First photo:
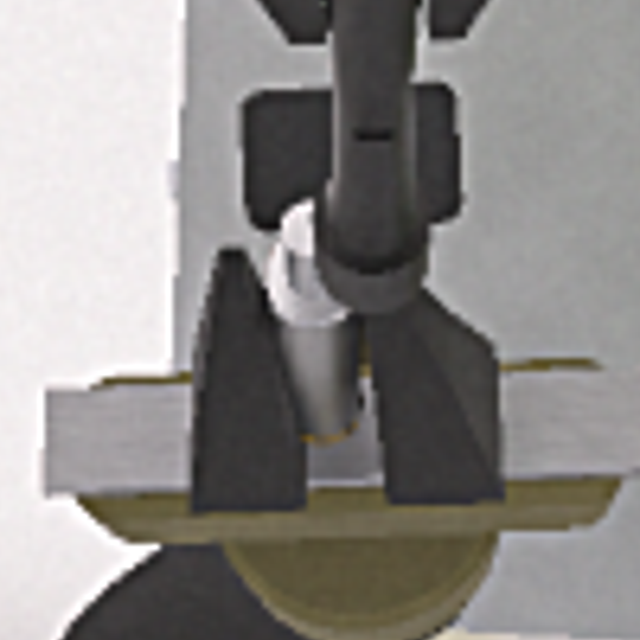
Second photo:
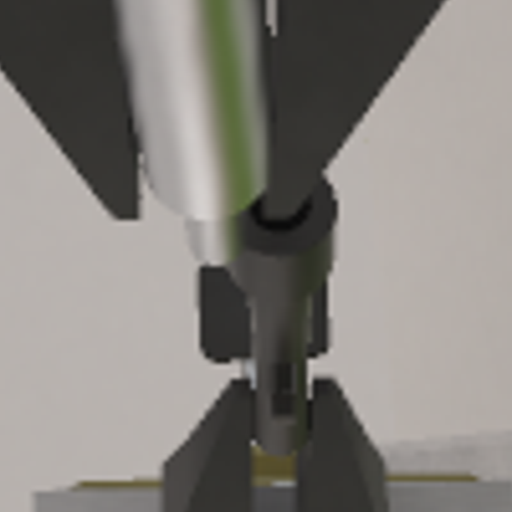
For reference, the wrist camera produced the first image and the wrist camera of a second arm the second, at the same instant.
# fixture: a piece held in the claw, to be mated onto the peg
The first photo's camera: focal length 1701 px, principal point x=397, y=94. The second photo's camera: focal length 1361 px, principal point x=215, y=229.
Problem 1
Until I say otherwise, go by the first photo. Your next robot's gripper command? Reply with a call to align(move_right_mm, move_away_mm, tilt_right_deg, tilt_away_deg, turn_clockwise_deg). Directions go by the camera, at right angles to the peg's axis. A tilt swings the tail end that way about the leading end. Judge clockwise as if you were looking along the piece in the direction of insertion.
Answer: align(-8.3, 5.2, 0, -4, 0)
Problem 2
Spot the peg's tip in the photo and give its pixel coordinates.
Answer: x=309, y=229
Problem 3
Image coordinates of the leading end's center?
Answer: x=371, y=260
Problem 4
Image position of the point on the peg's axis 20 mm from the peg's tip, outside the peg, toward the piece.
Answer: x=305, y=177
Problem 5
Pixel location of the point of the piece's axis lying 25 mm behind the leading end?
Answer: x=372, y=183
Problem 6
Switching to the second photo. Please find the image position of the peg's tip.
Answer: x=216, y=238
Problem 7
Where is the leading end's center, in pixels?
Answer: x=279, y=205
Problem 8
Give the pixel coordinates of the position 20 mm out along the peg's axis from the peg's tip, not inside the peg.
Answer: x=223, y=295
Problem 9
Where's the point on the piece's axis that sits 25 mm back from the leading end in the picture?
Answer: x=280, y=288
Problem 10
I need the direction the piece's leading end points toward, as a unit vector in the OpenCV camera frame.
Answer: [-0.05, -0.48, -0.88]
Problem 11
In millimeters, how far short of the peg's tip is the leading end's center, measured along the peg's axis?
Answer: 1 mm
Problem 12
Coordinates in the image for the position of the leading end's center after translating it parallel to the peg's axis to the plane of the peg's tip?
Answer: x=279, y=200
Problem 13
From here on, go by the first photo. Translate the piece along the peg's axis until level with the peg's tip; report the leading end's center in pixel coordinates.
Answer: x=371, y=263
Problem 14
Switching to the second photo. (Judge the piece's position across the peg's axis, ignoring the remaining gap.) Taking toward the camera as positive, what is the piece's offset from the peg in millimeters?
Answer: -5 mm
